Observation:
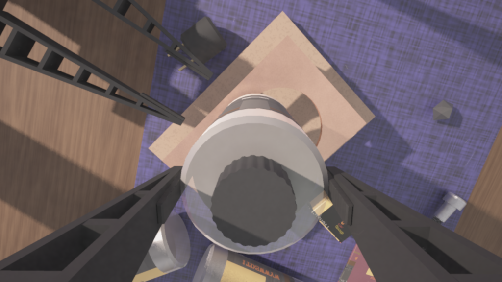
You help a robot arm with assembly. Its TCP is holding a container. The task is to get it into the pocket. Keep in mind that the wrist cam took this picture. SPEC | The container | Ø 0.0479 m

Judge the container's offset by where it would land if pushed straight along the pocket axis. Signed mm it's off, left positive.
17.3 mm
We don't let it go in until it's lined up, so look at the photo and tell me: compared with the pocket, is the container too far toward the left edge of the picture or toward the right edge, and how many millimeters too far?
Toward the left edge, 17.3 mm
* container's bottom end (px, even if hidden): (255, 130)
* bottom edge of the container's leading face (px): (255, 163)
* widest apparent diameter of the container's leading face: 68 px
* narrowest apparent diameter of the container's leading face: 66 px
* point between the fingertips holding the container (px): (254, 174)
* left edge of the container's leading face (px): (221, 130)
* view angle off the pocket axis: 13 degrees
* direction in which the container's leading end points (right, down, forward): [0.02, -0.23, 0.97]
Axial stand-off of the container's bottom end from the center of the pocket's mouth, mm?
Unclear when looking along the axis: roughly 0 to 15 mm. A look from the side would help.
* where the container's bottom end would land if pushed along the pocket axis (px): (255, 128)
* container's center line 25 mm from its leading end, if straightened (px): (256, 139)
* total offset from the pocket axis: 17.3 mm
